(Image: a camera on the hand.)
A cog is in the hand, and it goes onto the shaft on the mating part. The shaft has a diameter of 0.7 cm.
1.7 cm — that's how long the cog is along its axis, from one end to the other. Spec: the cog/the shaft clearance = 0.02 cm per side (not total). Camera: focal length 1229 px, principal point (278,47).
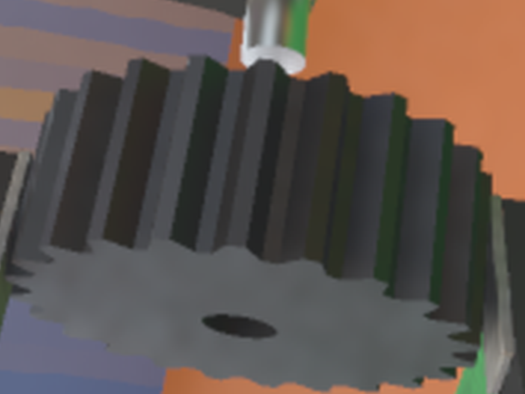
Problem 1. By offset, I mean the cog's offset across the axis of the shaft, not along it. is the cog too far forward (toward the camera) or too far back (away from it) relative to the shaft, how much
too far back, 1.2 mm
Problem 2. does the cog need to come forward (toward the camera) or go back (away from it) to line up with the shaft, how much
forward, 1.2 mm
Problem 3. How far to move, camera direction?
1.2 mm toward the camera.
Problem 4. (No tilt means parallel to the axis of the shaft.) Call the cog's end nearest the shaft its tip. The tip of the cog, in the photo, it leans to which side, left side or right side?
right
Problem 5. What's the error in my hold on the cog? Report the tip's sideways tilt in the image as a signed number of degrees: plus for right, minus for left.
4°
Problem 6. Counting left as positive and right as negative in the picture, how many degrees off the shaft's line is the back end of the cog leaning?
4°
